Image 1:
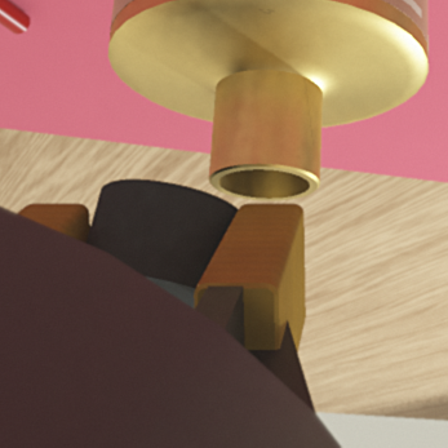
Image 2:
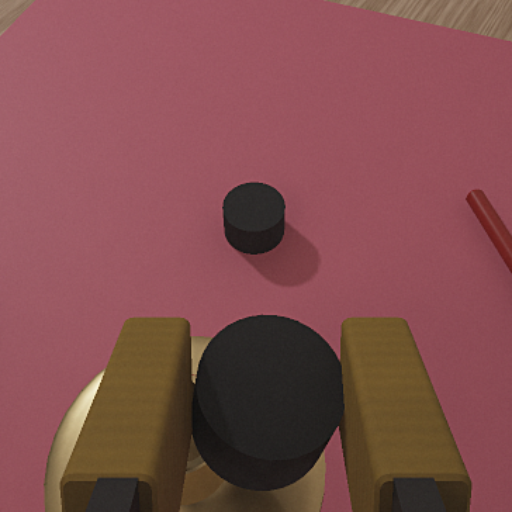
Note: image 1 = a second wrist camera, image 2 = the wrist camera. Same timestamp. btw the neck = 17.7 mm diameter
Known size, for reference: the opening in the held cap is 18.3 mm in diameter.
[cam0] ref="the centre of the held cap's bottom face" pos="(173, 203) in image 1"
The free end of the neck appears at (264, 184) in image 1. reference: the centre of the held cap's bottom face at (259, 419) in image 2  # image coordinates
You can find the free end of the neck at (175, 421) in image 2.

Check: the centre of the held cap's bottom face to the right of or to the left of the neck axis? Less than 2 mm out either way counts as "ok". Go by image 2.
right

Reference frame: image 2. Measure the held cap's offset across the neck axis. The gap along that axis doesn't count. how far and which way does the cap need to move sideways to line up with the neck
14 mm left

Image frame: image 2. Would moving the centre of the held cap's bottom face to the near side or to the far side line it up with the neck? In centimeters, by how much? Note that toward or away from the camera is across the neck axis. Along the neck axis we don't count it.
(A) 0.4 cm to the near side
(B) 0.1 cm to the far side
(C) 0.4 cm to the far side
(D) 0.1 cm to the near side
C

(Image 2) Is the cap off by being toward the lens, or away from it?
Toward the lens, 4 mm.

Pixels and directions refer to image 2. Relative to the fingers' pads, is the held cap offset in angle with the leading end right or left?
left

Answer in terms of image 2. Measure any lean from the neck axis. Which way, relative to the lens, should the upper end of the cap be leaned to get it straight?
Away from the lens

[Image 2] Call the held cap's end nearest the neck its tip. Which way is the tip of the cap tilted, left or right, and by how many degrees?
Left, 8 degrees

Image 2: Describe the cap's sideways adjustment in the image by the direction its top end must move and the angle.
Left, 8°

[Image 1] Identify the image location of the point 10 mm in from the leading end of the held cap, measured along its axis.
(158, 265)

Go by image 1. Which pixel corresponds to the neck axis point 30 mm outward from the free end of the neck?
(254, 377)

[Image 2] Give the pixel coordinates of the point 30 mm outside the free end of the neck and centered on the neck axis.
(154, 335)

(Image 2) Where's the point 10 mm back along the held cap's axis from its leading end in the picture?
(268, 394)

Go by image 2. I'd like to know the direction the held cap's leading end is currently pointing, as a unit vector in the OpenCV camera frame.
[-0.14, 0.64, 0.76]

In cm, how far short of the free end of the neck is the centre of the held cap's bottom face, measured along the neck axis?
0.4 cm

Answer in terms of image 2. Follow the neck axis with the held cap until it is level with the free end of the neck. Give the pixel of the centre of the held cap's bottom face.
(259, 427)

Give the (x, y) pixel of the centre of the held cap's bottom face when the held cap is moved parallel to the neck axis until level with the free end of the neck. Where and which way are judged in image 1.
(175, 182)
